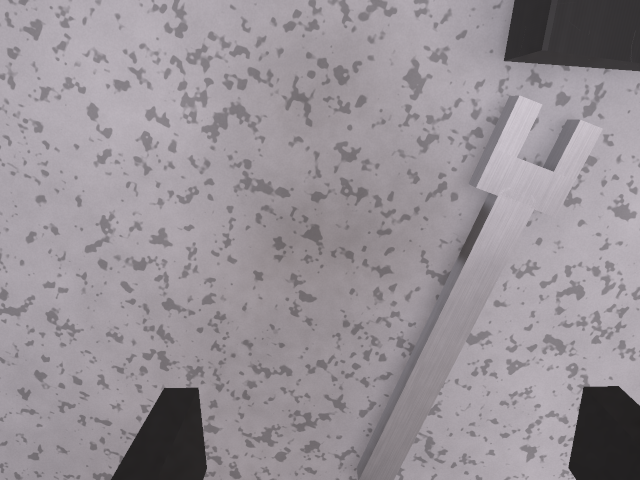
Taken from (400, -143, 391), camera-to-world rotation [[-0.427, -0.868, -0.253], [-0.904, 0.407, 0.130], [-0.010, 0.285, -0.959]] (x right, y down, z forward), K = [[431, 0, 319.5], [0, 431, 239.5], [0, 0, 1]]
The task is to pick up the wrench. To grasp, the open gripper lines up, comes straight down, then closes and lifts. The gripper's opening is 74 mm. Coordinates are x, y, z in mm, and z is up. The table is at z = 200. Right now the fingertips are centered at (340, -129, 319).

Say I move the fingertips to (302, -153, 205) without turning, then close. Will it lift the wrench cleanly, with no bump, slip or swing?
Yes

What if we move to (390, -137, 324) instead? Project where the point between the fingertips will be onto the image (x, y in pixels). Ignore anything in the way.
(316, 191)
